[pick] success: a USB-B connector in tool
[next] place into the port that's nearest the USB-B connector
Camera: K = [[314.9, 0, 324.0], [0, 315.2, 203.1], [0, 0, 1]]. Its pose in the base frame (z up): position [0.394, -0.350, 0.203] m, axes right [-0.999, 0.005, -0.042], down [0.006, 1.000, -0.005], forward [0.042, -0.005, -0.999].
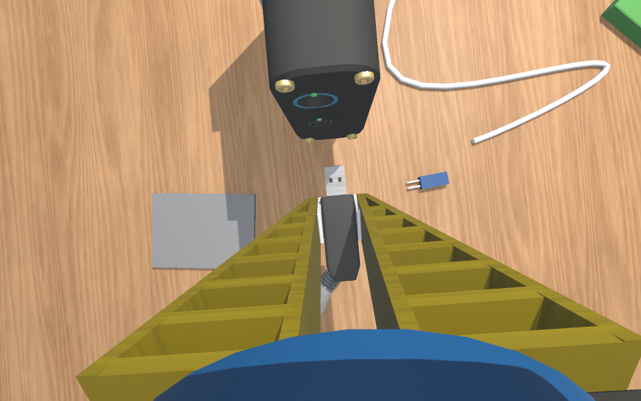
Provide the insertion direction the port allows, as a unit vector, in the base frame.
[0.08, -1.00, 0.00]
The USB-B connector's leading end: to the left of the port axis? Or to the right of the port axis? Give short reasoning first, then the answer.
Leading end at (334,166), port at (320,123)
Gap along the axis ≈ 18.9 mm
Pushed straight in, it lands at (330,121)
Its miss has a component of 10.1 px to the right
Scale that way ≈ 2.4 px/mm
Offset = 10.1 / 2.4 = 4.2 mm
Final answer: right
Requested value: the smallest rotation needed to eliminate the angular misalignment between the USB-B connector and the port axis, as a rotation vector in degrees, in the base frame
[0, 0, -1]
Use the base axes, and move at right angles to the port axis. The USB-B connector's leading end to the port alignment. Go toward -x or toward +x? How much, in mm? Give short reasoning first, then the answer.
Move to the right ≈ -4.2 mm, along [-1.00, -0.08, -0.02]
Move away from the viewer ≈ 2.4 mm, along [0.02, 0.00, -1.00]
x: -4.2 × -1.0 + 2.4 × 0.02 = 4.2 mm
Final answer: +x, 4.2 mm
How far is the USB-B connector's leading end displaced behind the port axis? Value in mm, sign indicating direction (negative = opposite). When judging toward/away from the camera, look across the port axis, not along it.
-2.4
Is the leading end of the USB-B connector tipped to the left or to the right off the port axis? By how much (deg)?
left, 1°
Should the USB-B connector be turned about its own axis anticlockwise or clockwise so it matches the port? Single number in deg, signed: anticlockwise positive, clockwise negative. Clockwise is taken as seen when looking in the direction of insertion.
0
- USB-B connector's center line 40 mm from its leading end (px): (343,263)
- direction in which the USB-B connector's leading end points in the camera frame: [-0.09, -1.00, 0.01]
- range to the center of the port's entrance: 13.6 cm
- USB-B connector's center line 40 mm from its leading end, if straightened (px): (342,263)
